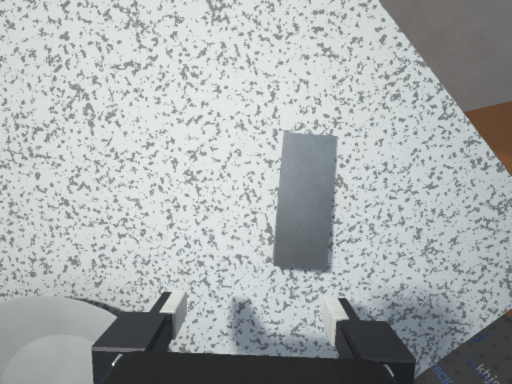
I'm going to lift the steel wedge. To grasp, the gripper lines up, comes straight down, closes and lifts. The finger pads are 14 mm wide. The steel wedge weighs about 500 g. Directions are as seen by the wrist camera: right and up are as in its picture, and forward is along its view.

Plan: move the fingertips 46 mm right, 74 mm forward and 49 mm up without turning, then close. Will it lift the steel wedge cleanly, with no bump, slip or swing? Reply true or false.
true
